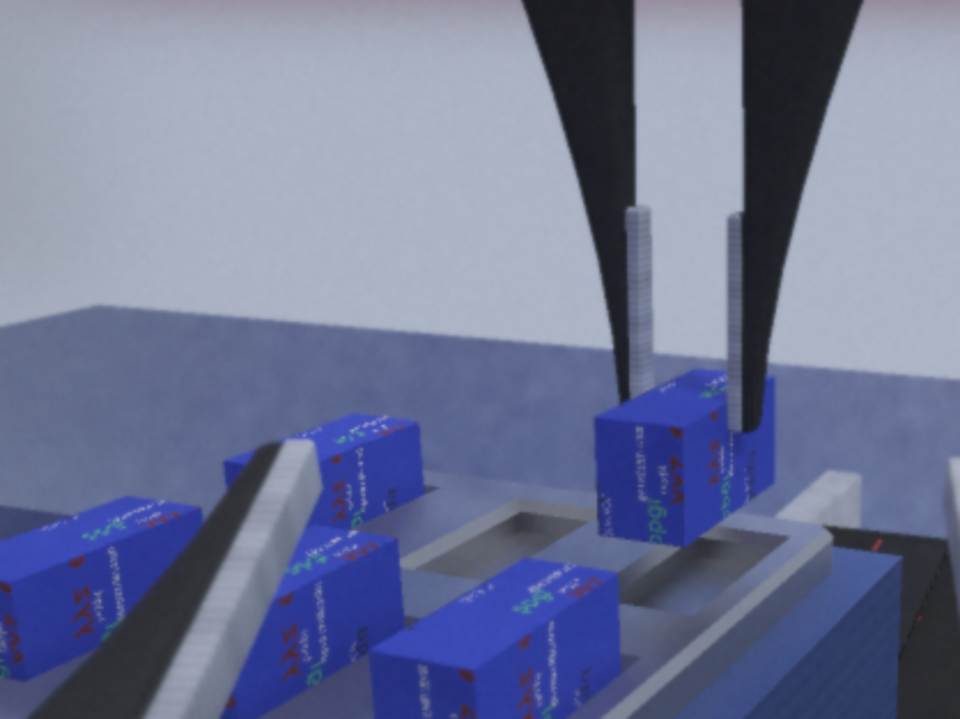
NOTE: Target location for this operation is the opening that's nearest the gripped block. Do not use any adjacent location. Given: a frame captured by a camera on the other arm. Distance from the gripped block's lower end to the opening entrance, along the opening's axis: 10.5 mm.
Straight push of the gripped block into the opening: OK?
Yes. It's lined up and straight, so slide it straight in.

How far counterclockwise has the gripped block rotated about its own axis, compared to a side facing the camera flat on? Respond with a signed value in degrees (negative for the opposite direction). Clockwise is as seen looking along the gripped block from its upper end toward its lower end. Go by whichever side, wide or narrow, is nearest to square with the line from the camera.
-26
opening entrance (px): (692, 565)
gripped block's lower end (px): (691, 508)
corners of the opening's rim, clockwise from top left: (597, 595), (696, 526), (777, 538), (687, 609)
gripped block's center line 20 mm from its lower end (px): (689, 396)
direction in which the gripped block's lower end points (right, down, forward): [-0.01, 0.94, 0.33]
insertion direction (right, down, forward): [-0.01, 0.94, 0.33]
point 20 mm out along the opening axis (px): (691, 456)
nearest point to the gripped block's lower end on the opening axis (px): (691, 508)
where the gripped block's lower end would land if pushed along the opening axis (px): (691, 565)
